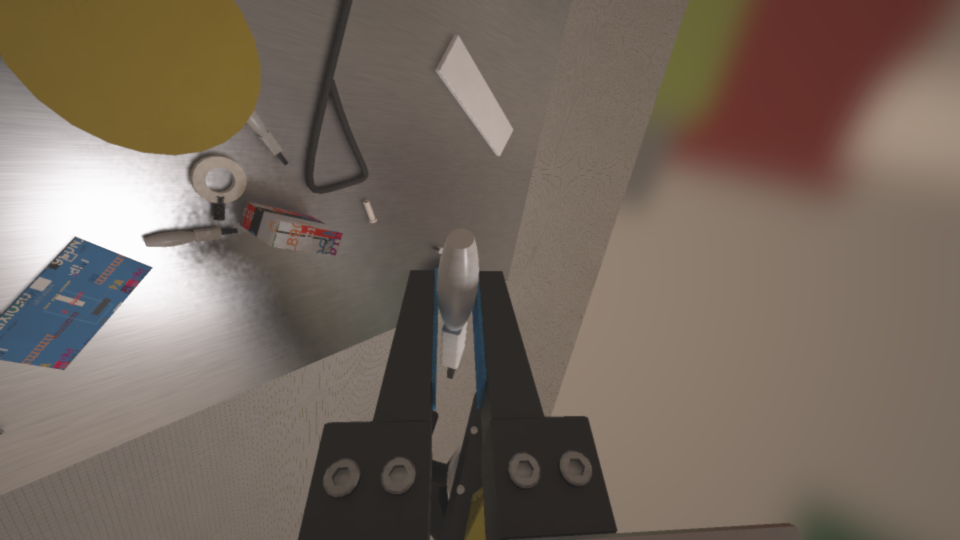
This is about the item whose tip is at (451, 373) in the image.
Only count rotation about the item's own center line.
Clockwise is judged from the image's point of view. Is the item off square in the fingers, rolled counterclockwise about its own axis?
no

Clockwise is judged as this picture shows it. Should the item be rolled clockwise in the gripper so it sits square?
no
